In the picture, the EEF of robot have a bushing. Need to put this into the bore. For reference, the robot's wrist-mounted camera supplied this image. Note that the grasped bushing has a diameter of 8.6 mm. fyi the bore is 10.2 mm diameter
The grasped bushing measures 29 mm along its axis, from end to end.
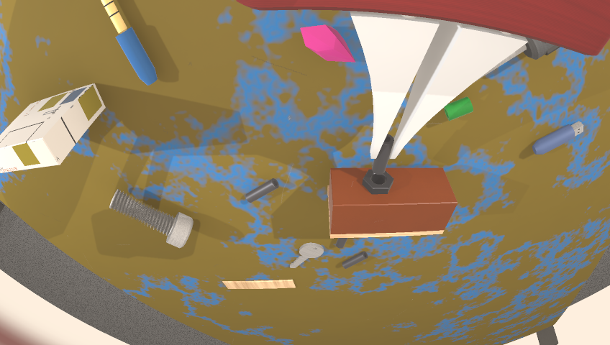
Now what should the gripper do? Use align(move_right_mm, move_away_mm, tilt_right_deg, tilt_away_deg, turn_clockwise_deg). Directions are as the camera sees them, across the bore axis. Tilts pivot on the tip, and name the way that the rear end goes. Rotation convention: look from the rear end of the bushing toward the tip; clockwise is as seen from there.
align(1.3, 0.5, -3, 11, 0)
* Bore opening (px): [378, 178]
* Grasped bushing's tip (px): [378, 169]
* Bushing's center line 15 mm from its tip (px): [382, 154]
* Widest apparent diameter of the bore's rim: 15 px
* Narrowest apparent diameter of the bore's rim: 11 px
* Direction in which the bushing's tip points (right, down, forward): [0.02, 0.58, 0.81]
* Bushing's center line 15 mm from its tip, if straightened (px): [382, 151]
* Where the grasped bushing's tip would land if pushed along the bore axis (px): [376, 178]
